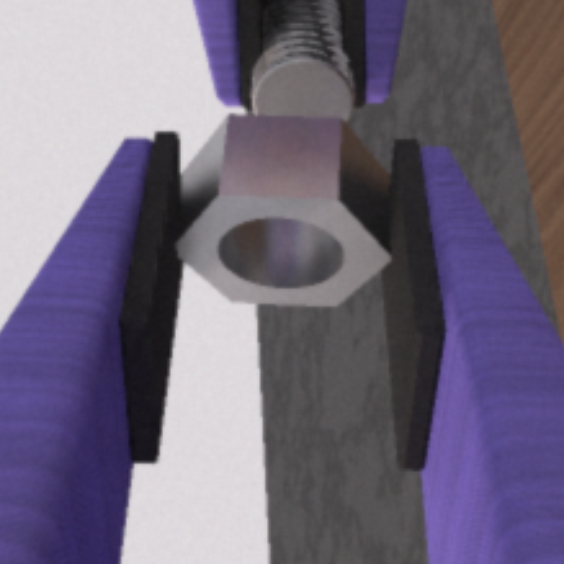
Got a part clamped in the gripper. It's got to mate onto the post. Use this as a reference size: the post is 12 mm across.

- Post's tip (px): x=303, y=104
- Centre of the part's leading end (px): x=287, y=173
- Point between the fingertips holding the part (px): x=284, y=202
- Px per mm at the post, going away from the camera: 7.6
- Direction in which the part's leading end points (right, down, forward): [0.06, -0.81, 0.59]
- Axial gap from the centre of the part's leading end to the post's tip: 12 mm
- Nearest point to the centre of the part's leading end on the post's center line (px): x=303, y=165
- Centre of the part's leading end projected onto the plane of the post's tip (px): x=288, y=112
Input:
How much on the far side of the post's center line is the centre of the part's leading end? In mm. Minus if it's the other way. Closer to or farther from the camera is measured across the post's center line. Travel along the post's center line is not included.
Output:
1
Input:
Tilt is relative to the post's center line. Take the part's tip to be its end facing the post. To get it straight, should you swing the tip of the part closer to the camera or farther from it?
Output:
farther
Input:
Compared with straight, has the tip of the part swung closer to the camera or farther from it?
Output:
closer
